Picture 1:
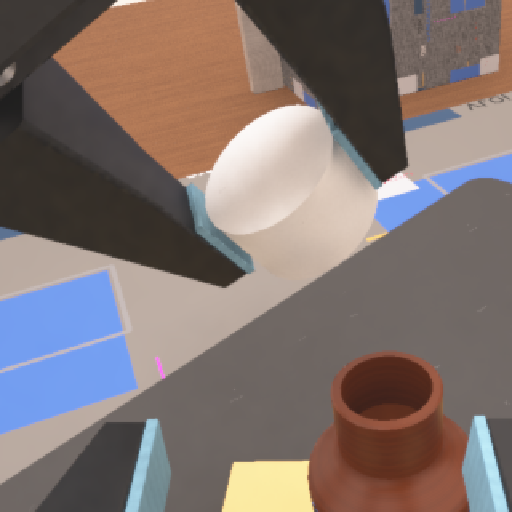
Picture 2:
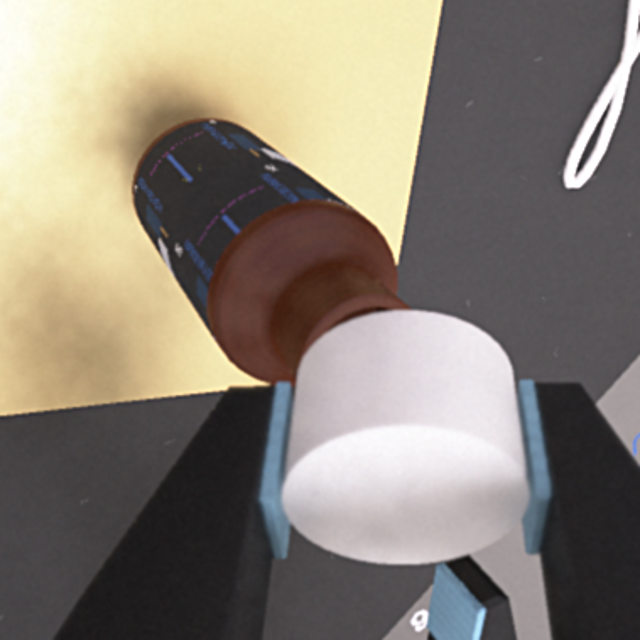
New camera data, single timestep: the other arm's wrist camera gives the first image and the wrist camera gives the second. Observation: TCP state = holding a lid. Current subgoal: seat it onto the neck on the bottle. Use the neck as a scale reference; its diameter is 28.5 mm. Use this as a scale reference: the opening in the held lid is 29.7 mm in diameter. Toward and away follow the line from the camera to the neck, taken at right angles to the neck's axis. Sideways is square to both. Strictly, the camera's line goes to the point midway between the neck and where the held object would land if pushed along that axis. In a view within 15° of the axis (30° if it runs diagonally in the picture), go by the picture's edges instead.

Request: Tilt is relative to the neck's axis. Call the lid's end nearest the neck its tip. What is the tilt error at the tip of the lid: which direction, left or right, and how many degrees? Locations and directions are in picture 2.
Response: Right, 32°
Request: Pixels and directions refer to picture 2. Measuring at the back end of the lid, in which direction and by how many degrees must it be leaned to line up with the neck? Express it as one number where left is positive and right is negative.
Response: -32°
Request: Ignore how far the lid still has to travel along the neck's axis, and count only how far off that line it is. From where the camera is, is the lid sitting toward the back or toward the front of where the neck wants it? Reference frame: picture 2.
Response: front
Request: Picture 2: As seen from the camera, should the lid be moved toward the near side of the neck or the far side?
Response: far
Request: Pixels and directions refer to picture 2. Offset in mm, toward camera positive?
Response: 22.4 mm
